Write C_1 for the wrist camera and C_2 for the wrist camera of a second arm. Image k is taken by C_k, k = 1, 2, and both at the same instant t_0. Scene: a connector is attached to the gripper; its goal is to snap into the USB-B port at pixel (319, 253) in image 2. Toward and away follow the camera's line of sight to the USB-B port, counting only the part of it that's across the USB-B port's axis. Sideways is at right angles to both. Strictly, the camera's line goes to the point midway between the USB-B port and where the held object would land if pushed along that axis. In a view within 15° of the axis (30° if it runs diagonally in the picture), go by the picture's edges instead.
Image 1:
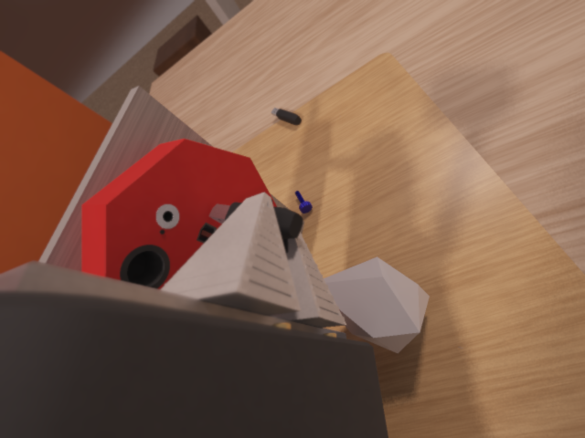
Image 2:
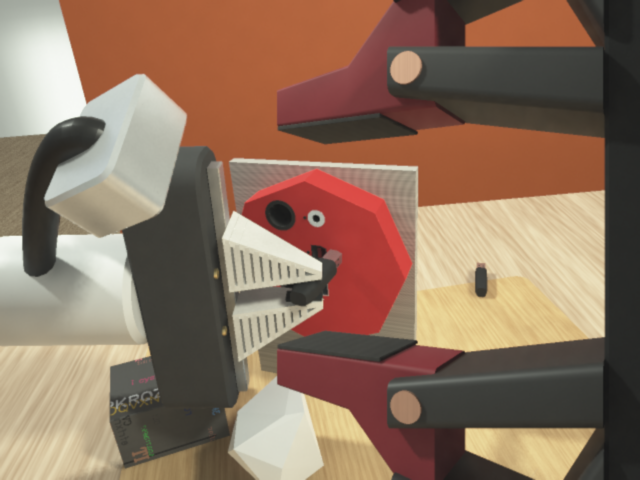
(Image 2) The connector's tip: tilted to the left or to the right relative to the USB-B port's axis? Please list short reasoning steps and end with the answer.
Tip at [336, 256]
30 mm back along its center line: [312, 282]
If it were straight, that would be at [318, 283]
The difference has a component of 4.7 px to the left
At about 1.92 px/mm, that's 4.7 / 1.92 = 2.4 mm
Its tail end leans asin(2.4 / 30) = 5° that way, so its tip points to the right
Answer: Right

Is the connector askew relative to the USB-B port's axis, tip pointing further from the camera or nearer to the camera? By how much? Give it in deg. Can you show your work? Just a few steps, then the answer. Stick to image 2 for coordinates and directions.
If it were straight, the connector would be seen about 34° from end-on
It's seen about 38° from end-on
Its tail end leans 38 - 34 = 4° further from the camera, so its tip points nearer to the camera
Answer: 4° nearer

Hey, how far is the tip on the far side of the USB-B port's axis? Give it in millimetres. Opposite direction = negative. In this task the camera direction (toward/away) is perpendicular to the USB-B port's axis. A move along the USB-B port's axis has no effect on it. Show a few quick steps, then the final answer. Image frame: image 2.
Image 2: tip at [336, 256], USB-B port at [319, 253]
Image 1: tip at [217, 213], USB-B port at [208, 234]
Let g be the gap along the axis, d the offset away from image 2's camera, and s the offset to the right in image 2
s ≈ 9.1 mm
In image 2 it looks -4.4 mm out along the axis: 0.58 g + 0.82 d - 0.02 s = -4.4
In image 1 it looks -10.7 mm across the axis (down is positive): 0.77 d - 0.64 s = -10.7
Solving: g = 1.7 mm, d = -6.3 mm
Answer: -6.3
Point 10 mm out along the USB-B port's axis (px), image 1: [222, 235]
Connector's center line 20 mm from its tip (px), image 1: [246, 217]
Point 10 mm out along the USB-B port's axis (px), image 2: [313, 261]
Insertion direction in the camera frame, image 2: [0.34, -0.44, 0.83]
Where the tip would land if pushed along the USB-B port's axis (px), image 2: [337, 255]
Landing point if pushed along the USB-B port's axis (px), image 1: [215, 213]
